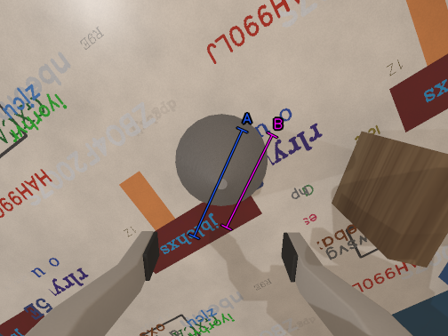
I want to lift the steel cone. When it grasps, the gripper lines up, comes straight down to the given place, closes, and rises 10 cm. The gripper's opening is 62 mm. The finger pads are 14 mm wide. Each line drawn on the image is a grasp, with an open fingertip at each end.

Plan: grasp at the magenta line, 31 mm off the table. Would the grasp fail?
Yes.
